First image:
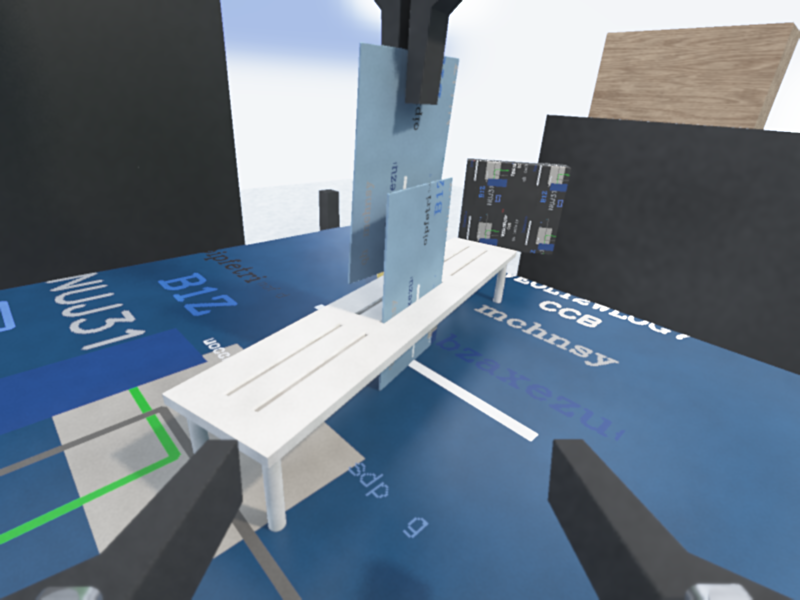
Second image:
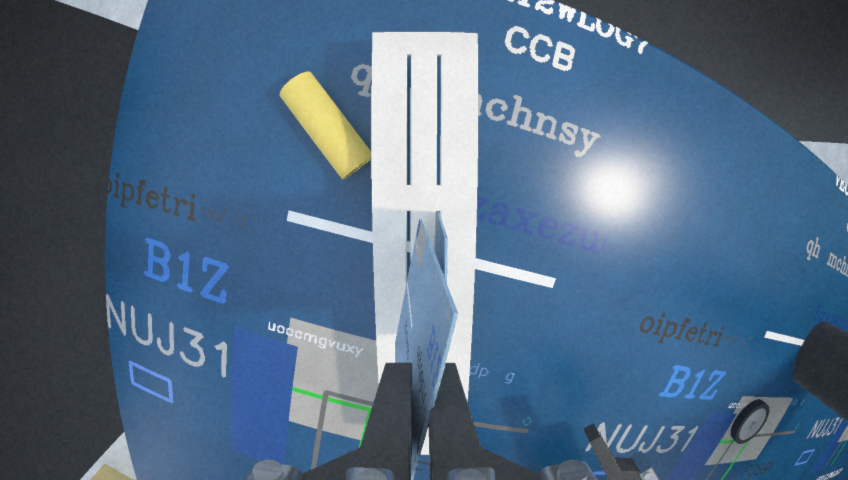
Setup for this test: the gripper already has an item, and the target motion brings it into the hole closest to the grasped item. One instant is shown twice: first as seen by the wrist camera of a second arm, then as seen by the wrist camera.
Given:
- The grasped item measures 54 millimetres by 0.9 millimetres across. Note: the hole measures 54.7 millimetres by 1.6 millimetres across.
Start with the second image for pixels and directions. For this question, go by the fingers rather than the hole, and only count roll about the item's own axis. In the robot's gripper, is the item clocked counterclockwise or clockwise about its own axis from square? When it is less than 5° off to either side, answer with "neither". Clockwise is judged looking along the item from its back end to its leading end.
Clockwise
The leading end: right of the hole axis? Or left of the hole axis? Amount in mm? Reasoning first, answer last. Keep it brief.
Leading end at (407, 284), hole at (408, 274)
Gap along the axis ≈ 12.3 mm
Pushed straight in, it lands at (408, 275)
Its miss has a component of 0.5 px left
Scale that way ≈ 2.34 px/mm
Offset = 0.5 / 2.34 = 0.2 mm
Answer: Left, 0.2 mm
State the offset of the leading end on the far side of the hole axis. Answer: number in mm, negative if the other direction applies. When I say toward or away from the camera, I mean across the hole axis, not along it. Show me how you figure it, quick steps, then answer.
The second image: leading end at (407, 284), hole at (408, 274)
The first image: leading end at (393, 268), hole at (392, 292)
Let g be the gap along the axis, d the offset away from the second image's camera, and s the offset to the right in the second image
s ≈ -0.2 mm
In the second image it looks 3.9 mm out along the axis: 0.3 g + 0.95 d = 3.9
In the first image it looks 11.2 mm out along the axis: 0.91 g - 0.33 d - 0.25 s = 11.2
Solving: g = 12.3 mm, d = 0.2 mm
Answer: 0.2
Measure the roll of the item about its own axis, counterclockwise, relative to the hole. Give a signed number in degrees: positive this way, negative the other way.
-11
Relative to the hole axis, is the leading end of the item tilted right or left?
Left
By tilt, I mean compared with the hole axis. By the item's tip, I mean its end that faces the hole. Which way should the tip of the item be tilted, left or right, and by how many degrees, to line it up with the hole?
Right, 4 degrees
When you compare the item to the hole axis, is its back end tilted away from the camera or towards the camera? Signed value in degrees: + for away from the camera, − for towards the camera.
1
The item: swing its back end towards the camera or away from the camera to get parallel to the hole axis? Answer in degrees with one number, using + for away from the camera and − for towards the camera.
-1
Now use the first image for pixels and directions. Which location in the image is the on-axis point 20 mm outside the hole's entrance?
(394, 252)
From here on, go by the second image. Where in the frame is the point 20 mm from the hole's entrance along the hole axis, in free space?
(407, 290)
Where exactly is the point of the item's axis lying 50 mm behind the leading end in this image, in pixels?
(414, 346)
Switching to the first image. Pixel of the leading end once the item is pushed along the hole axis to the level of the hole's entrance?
(391, 292)
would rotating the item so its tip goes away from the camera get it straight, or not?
no
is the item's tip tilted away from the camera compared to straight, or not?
yes
